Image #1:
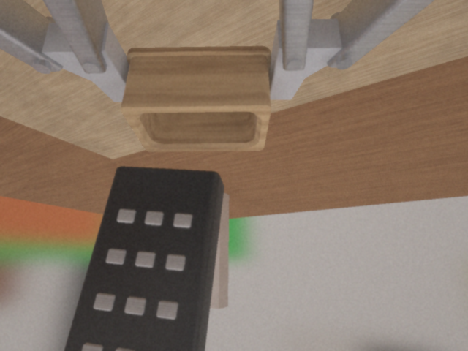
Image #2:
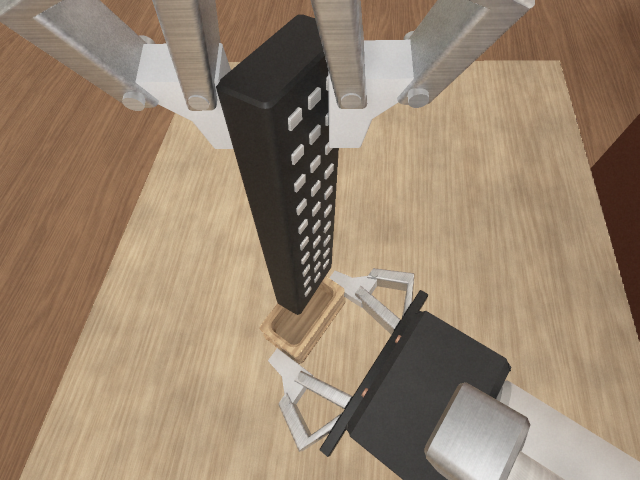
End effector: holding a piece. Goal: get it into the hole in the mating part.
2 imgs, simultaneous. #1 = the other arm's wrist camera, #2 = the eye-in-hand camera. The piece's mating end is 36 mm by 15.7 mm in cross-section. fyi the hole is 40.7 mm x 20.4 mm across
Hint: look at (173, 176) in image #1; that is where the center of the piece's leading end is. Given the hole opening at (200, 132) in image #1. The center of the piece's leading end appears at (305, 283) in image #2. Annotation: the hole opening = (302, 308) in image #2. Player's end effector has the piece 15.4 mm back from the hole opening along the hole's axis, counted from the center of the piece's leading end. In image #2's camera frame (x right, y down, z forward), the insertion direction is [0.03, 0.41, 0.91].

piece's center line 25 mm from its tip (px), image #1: (158, 248)
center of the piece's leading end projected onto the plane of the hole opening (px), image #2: (306, 291)

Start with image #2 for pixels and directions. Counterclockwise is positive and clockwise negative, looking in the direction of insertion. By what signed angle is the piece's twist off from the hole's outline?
+4.9°

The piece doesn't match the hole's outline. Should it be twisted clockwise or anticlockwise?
clockwise
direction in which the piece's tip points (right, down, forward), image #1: [0.10, -0.93, 0.37]
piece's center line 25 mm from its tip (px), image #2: (303, 263)

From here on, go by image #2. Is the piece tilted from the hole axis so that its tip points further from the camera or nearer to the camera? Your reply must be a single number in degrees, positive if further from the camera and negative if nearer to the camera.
-5.9

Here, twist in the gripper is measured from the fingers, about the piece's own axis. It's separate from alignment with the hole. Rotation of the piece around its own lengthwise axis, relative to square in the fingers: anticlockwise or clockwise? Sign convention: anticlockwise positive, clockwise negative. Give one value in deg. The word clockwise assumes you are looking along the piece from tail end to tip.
-30.3
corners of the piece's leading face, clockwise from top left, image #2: (310, 254), (330, 265), (298, 314), (277, 302)
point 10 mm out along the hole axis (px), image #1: (199, 156)
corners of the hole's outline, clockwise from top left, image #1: (135, 115), (258, 114), (254, 146), (153, 147)
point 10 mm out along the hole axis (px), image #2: (301, 304)

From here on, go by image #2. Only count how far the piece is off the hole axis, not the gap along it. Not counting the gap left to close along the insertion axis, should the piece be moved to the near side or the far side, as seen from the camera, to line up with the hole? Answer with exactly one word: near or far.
near

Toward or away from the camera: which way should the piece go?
Toward the camera

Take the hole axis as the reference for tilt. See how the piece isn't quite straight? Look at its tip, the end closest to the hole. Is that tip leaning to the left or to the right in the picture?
Left

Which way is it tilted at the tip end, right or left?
left
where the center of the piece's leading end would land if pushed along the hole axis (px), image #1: (176, 139)
